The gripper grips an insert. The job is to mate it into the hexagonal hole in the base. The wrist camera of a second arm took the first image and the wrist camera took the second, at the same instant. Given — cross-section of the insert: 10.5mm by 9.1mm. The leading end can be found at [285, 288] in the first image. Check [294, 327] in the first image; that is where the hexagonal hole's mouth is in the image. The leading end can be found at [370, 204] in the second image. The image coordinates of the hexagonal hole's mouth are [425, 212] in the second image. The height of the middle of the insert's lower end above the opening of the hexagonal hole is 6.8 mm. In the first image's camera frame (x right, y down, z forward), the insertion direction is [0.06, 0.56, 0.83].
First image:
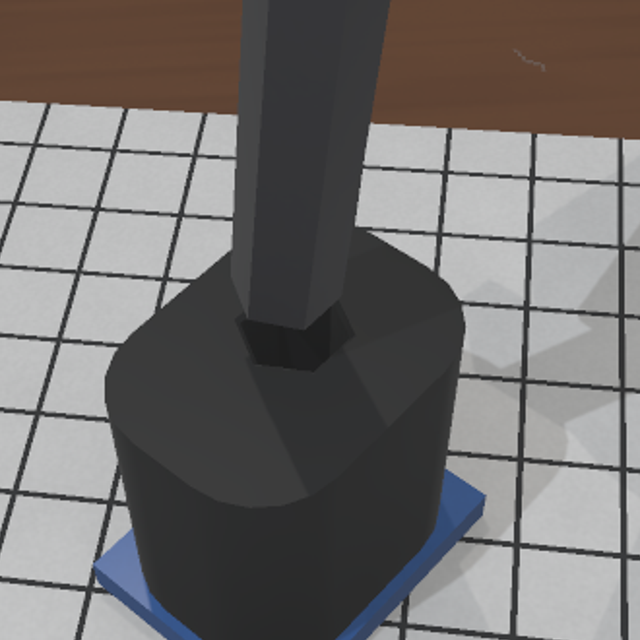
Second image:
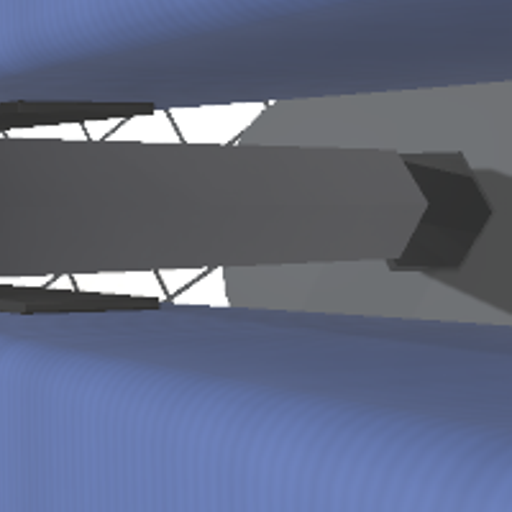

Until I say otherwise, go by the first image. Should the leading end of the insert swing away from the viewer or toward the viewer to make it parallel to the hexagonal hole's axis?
toward
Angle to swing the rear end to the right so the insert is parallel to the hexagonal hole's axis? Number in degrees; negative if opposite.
-5
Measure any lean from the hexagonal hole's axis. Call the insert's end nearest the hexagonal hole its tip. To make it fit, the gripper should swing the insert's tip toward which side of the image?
Right
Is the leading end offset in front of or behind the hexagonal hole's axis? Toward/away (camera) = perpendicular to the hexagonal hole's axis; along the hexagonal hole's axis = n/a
in front
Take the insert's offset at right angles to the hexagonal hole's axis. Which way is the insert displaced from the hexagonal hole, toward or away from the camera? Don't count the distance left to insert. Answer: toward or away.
toward
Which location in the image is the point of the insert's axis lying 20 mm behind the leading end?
[301, 134]
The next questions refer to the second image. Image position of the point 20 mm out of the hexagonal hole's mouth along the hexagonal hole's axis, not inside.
[294, 186]
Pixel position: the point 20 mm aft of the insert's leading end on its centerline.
[229, 205]
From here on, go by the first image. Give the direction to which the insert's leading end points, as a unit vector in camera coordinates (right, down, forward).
[-0.02, 0.49, 0.87]
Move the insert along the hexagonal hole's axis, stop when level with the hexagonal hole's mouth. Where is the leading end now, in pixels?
[286, 335]
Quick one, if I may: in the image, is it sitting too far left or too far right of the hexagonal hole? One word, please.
left
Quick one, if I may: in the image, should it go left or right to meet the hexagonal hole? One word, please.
right
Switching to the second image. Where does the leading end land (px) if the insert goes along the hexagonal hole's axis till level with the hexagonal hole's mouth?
[411, 212]
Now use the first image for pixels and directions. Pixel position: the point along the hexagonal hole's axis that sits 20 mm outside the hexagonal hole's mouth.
[291, 175]
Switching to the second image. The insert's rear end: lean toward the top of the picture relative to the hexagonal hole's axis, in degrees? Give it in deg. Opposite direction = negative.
-6
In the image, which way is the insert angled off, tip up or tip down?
Tip up
